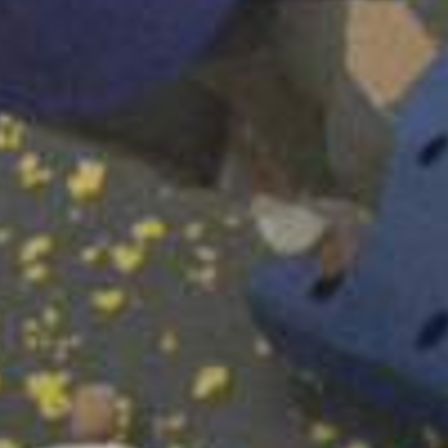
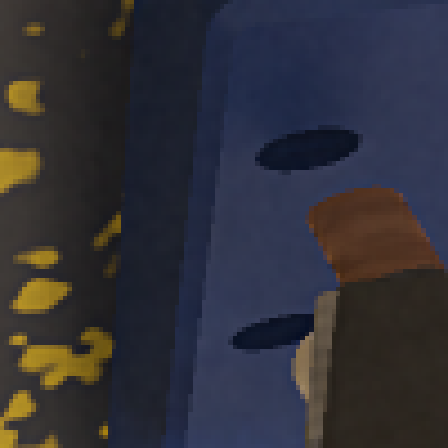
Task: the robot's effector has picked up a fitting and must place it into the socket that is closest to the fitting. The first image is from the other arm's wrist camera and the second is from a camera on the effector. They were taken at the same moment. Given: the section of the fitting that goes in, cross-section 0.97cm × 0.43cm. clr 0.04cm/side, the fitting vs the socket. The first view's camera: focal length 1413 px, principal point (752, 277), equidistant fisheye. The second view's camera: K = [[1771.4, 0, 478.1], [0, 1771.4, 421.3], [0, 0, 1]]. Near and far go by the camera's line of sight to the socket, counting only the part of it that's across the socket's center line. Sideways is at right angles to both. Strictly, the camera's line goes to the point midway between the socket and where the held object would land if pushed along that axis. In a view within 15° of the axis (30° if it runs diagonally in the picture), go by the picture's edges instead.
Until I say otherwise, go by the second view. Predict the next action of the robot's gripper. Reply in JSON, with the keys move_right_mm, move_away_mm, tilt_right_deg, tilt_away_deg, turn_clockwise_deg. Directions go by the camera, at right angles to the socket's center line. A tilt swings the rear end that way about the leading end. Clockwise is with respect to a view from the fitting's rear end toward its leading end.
{"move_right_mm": -1.3, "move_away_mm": -3.3, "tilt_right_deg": -2, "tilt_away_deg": 3, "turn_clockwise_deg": 3}

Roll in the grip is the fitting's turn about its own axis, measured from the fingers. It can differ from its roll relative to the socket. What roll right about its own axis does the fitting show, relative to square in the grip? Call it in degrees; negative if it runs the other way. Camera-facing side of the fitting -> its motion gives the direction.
15.2

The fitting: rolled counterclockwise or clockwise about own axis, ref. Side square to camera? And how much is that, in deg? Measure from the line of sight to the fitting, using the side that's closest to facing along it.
25.3° clockwise

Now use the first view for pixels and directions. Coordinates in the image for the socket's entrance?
(328, 283)

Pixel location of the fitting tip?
(338, 260)

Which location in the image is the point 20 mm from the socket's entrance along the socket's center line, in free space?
(304, 219)

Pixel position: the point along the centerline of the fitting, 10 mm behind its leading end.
(324, 227)

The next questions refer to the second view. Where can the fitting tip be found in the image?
(353, 205)

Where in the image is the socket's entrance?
(309, 149)

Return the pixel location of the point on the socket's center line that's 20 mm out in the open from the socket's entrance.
(388, 305)

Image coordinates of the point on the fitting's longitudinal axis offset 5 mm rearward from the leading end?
(373, 241)

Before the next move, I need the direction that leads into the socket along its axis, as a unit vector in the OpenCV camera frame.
[-0.40, -0.76, 0.52]

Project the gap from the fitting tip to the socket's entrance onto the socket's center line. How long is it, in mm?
5.6 mm

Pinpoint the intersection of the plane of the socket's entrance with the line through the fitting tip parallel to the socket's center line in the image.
(332, 164)

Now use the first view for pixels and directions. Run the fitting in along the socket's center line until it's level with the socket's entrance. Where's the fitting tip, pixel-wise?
(344, 277)
